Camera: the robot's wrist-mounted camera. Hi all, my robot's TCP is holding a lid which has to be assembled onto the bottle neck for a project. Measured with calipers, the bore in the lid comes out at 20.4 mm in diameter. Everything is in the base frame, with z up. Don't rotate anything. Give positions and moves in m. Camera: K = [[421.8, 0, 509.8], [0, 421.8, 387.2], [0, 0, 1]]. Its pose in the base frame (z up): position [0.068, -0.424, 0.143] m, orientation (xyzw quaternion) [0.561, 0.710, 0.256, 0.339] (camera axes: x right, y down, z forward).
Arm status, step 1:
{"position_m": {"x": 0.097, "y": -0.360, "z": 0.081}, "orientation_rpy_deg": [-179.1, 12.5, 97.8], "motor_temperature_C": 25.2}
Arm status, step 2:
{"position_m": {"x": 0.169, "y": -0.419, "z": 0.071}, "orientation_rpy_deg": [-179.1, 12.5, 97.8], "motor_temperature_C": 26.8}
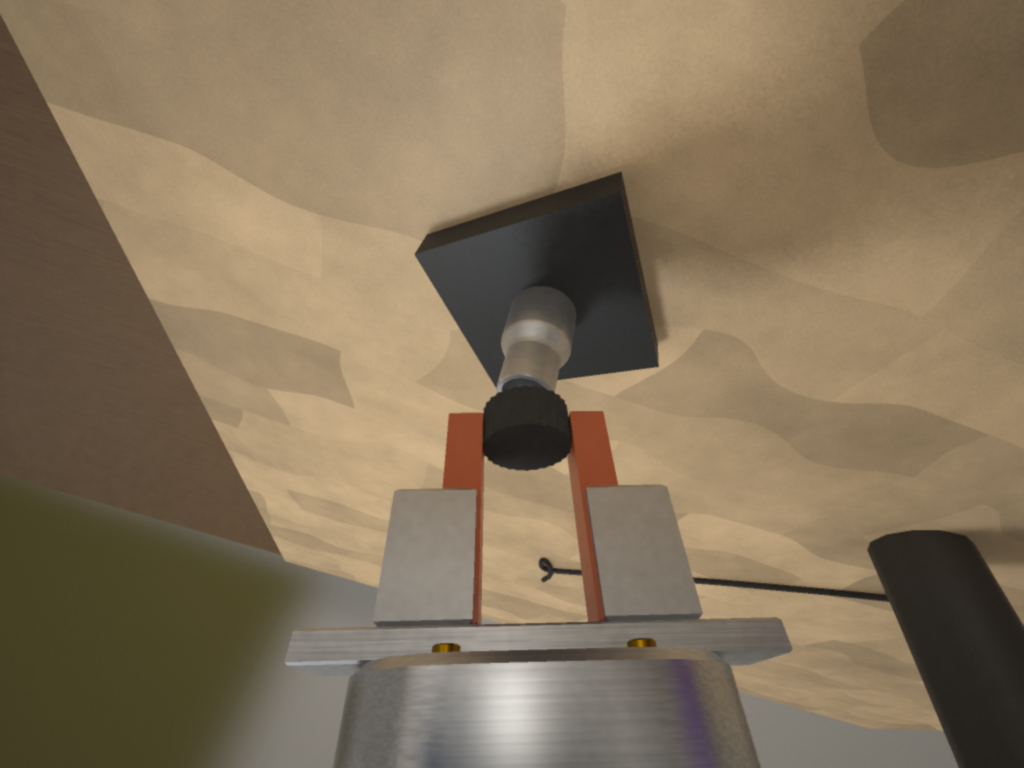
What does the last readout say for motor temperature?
26.8 C
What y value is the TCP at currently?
-0.419
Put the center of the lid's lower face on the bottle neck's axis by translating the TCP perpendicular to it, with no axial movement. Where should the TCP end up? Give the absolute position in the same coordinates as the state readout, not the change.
{"x": 0.176, "y": -0.420, "z": 0.071}
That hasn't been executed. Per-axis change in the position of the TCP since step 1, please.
{"x": 0.072, "y": -0.059, "z": -0.010}
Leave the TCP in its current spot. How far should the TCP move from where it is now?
{"x": 0.000, "y": 0.000, "z": 0.000}
